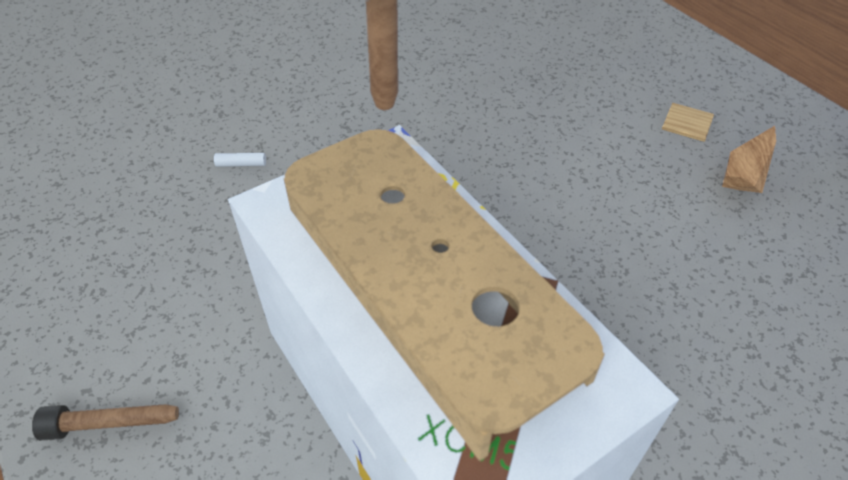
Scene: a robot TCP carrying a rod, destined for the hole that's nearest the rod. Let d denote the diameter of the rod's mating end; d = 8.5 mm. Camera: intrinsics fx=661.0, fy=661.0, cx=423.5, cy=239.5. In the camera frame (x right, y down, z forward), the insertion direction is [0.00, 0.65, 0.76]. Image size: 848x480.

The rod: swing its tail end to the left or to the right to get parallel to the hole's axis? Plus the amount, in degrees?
Left, 1°
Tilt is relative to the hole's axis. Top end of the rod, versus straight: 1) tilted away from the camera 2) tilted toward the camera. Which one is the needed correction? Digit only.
1
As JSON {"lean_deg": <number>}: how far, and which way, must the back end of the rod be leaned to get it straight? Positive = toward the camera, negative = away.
{"lean_deg": -3}
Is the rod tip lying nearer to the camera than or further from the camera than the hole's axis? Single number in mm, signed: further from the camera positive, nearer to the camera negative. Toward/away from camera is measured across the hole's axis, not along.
-0.8
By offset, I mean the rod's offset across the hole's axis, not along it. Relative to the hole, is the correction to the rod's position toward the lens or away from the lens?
Away from the lens
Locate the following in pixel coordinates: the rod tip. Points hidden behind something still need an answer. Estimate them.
(384, 103)
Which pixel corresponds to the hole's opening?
(392, 193)
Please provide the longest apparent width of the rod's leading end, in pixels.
19 px
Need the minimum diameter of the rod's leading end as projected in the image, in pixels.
13 px
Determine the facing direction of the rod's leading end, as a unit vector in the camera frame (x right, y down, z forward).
[-0.02, 0.62, 0.79]
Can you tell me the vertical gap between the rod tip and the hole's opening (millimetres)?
39.9 mm
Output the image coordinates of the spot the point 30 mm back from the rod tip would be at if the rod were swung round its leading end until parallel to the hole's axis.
(379, 15)
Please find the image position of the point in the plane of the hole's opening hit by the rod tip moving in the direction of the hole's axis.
(389, 195)
